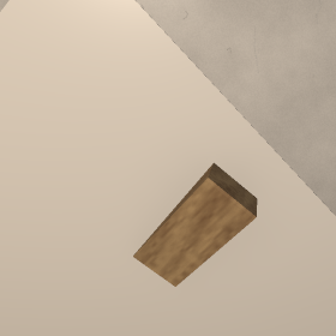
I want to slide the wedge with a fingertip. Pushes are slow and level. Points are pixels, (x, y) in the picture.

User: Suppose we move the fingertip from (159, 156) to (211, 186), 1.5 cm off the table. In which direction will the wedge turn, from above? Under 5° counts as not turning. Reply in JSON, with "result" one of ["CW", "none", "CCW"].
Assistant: {"result": "CW"}
